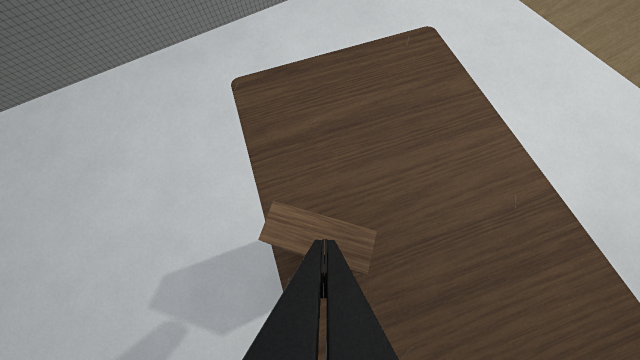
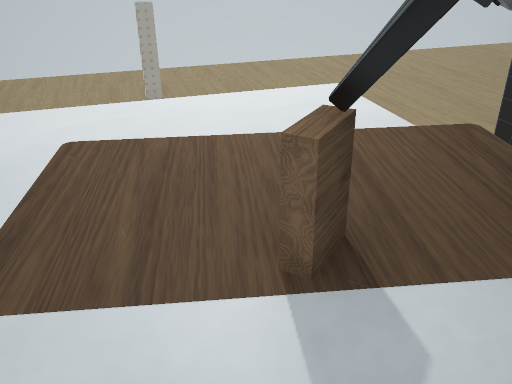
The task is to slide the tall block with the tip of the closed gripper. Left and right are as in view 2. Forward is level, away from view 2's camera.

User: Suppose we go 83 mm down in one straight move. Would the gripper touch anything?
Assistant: Yes
